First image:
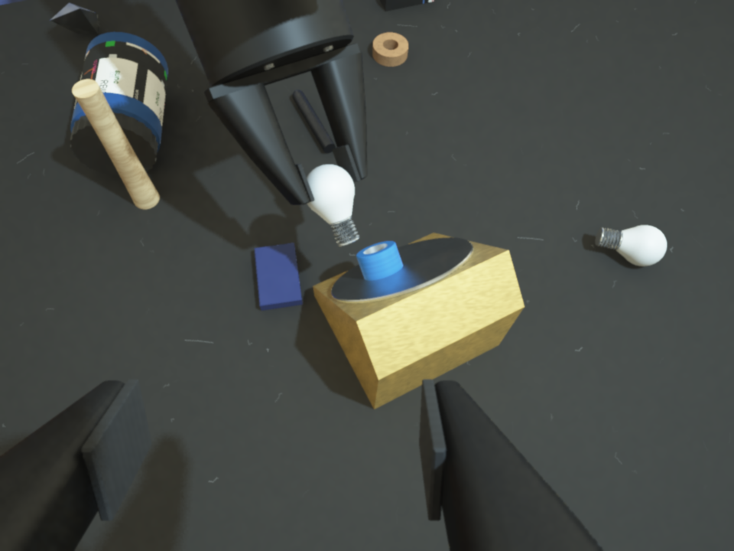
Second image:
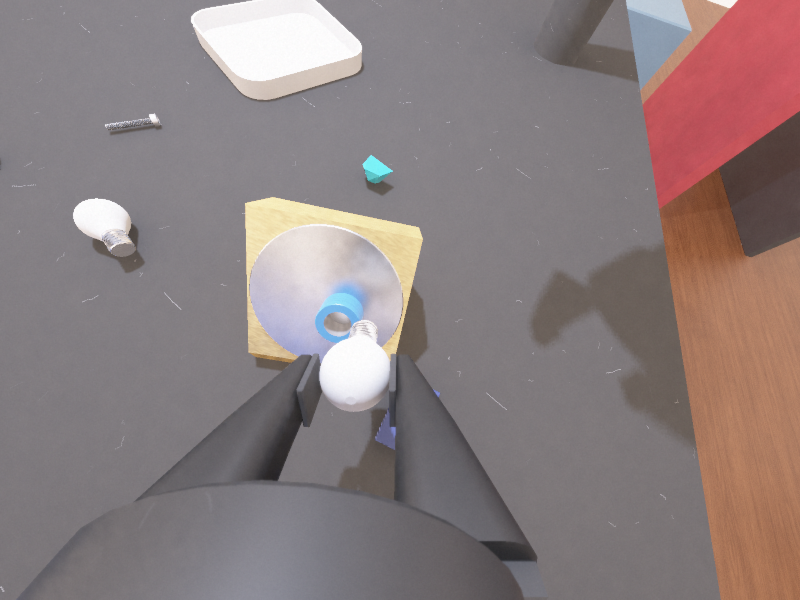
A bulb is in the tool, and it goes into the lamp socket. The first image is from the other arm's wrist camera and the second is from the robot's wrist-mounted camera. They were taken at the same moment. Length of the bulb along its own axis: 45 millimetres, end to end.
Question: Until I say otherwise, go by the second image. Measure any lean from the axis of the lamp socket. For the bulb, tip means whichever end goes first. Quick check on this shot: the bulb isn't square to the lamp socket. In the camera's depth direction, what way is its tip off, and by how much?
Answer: Toward the camera, 2°
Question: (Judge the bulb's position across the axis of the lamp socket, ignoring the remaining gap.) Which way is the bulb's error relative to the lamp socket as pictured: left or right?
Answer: Right
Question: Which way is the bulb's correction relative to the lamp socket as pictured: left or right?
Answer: Left
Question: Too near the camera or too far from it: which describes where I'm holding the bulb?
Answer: Too near the camera.
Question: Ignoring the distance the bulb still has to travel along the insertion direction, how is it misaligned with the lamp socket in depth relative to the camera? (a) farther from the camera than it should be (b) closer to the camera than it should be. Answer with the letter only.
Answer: b
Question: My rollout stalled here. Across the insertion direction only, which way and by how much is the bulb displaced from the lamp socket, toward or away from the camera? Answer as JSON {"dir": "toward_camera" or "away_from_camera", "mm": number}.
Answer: {"dir": "toward_camera", "mm": 8.0}
